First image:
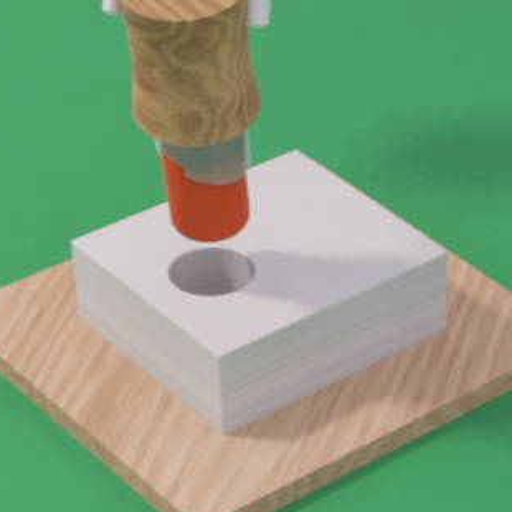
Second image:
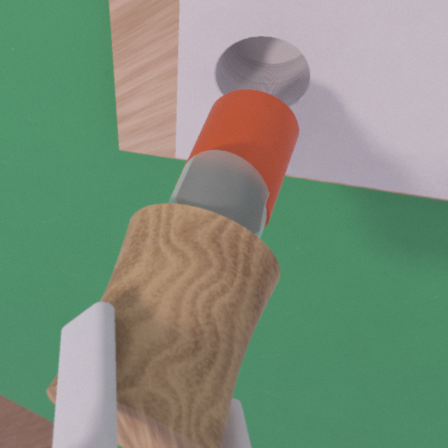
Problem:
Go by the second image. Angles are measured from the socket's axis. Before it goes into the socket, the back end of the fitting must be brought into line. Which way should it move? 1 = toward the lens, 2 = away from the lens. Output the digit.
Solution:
1

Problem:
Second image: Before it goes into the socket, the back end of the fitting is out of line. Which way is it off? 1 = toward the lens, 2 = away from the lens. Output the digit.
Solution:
2

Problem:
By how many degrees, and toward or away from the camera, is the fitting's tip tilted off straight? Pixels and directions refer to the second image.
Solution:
7 degrees, toward the camera.

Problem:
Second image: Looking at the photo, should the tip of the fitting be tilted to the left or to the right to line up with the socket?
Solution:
To the left.

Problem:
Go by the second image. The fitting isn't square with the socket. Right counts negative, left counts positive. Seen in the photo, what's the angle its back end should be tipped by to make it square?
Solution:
-8°

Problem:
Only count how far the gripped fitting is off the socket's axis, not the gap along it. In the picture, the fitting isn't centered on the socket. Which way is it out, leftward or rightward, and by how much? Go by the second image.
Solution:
Rightward, 0.6 mm

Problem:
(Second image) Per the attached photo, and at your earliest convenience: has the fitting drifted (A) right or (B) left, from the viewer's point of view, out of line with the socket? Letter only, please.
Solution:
A

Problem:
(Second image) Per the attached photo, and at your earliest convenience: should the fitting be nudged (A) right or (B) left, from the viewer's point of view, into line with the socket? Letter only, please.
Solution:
B
